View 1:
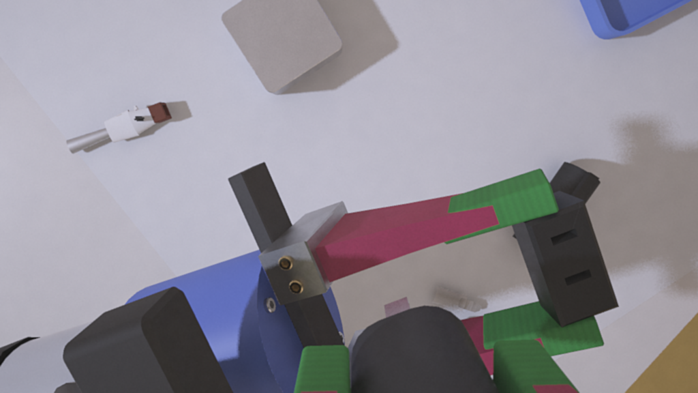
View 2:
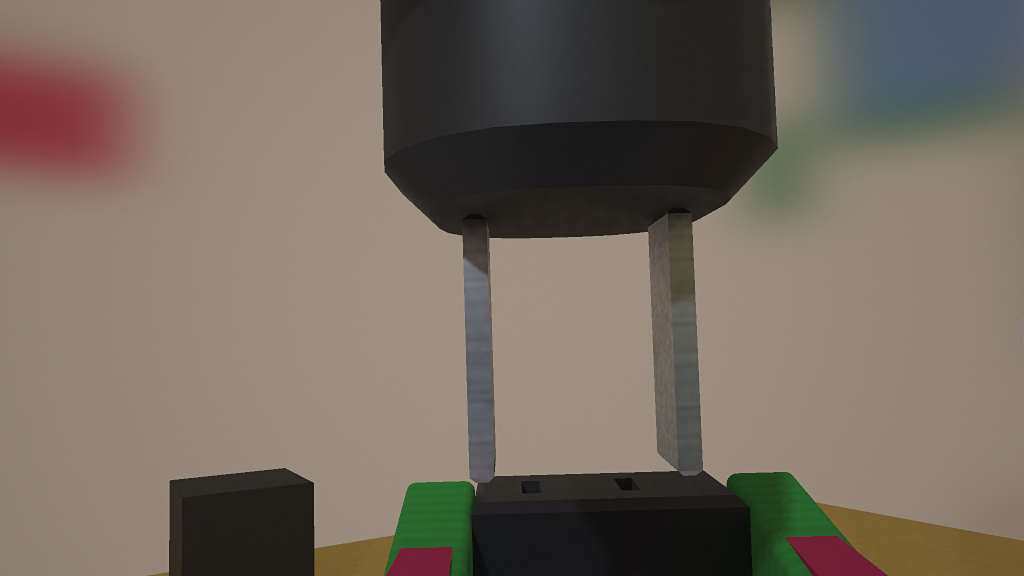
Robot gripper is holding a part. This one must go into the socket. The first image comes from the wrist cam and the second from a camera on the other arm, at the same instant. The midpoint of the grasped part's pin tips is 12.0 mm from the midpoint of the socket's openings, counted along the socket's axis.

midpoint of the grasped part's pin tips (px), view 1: (404, 324)
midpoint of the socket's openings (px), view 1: (571, 257)
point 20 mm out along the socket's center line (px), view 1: (607, 281)
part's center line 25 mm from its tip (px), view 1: (416, 373)
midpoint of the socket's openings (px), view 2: (579, 485)
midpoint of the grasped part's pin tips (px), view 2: (581, 470)
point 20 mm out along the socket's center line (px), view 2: (574, 334)
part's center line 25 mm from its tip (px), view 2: (567, 91)
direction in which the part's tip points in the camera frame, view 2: [0.03, 1.00, -0.05]
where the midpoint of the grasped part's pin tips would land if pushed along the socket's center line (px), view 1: (400, 306)
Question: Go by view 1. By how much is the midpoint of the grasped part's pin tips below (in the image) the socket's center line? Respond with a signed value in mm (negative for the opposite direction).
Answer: +15
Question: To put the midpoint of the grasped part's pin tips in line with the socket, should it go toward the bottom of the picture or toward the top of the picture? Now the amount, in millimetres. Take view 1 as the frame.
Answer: up, 15 mm
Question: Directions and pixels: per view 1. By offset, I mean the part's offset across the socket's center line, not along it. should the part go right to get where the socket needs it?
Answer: yes
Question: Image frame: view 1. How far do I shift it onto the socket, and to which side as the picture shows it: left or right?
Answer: 48 mm to the right
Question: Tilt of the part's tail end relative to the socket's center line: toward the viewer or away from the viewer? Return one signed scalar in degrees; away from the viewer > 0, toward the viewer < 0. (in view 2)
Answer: 0
